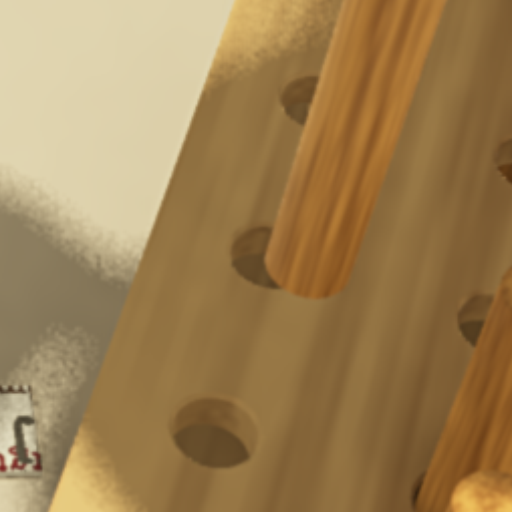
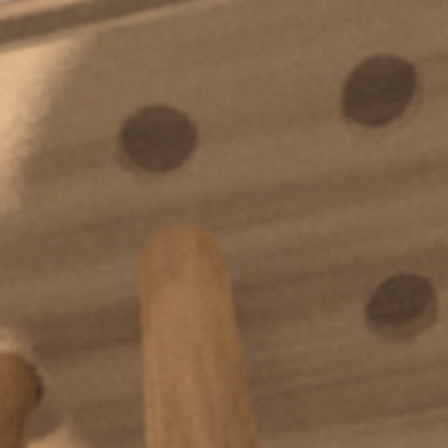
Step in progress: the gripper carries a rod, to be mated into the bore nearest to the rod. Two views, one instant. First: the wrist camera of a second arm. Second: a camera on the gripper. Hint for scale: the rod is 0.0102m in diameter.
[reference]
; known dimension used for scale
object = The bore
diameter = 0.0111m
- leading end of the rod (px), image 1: (307, 265)
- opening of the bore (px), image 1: (216, 429)
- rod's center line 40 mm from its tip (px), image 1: (386, 25)
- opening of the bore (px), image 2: (159, 146)
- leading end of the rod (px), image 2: (182, 265)
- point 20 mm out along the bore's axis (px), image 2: (159, 191)
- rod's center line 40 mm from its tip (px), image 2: (199, 425)
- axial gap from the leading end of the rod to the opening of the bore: 33.5 mm
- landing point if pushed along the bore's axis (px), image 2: (177, 180)
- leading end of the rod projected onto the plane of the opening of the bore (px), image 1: (258, 432)
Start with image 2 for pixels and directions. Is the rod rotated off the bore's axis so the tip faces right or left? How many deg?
left, 1 degree
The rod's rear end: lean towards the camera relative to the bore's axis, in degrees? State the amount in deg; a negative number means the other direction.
-1
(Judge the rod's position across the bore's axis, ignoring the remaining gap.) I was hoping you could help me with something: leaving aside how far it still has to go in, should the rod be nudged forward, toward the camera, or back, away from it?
forward
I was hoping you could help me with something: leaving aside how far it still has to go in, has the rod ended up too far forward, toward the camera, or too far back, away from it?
back
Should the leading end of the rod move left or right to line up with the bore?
left
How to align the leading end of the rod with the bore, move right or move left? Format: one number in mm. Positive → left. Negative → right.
2.5
